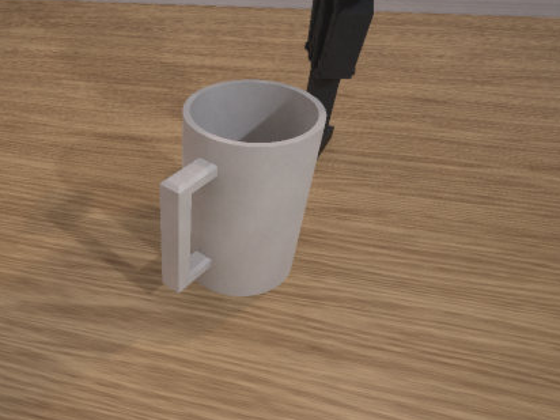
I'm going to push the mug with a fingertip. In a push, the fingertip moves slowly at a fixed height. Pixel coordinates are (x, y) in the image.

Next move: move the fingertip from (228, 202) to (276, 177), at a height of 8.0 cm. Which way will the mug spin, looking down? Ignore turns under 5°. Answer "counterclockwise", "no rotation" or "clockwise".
counterclockwise
